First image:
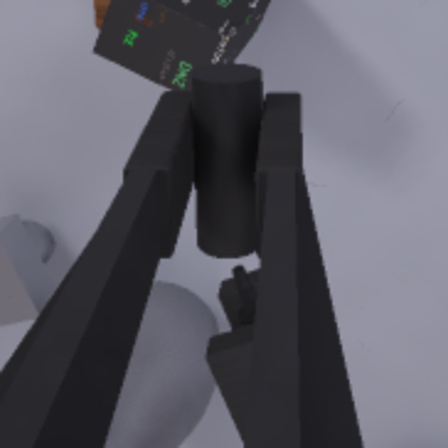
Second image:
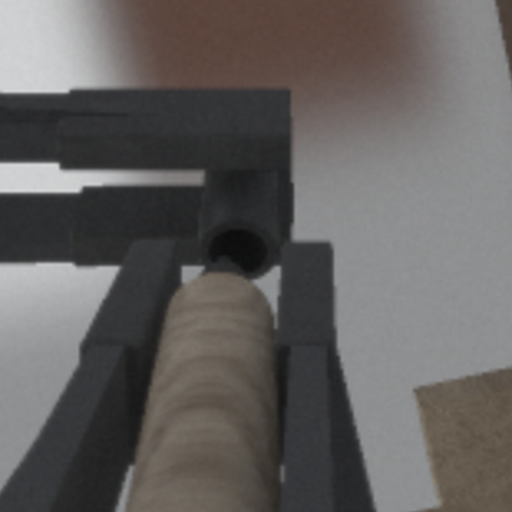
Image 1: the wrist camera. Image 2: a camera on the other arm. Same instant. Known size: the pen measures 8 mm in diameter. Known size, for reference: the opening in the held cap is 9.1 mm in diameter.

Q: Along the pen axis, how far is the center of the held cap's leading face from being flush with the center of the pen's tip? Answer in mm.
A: 5 mm

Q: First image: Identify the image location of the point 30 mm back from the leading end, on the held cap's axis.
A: (227, 91)

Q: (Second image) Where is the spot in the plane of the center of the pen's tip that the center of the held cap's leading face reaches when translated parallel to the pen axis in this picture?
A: (237, 261)

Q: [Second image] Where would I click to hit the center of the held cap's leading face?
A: (238, 252)

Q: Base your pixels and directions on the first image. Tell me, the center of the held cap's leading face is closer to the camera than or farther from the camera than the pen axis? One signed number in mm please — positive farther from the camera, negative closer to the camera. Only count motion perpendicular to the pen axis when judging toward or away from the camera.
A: 2

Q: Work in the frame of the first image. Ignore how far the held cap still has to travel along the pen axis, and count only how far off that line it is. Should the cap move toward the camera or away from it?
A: toward

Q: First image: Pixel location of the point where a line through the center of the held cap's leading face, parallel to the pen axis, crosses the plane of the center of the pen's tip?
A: (238, 263)

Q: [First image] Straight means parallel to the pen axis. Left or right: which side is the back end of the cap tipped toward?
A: Right

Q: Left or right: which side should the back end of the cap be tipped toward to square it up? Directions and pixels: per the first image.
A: Left

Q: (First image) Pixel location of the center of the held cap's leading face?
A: (230, 243)

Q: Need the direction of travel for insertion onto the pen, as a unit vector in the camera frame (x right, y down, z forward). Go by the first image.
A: [0.34, 0.89, 0.29]

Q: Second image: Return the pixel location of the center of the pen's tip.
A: (225, 263)

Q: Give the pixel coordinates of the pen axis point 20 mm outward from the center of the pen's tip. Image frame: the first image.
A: (197, 177)

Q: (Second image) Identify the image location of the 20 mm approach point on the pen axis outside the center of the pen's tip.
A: (228, 224)

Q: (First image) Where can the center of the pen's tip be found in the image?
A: (237, 268)

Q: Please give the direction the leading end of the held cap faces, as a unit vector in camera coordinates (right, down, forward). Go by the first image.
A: [-0.01, 0.96, 0.29]

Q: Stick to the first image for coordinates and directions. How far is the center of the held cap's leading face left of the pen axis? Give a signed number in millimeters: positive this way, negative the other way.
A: -1

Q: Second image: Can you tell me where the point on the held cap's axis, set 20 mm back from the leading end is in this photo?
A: (241, 177)

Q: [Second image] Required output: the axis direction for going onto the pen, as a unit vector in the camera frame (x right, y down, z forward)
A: [0.04, 0.29, -0.96]
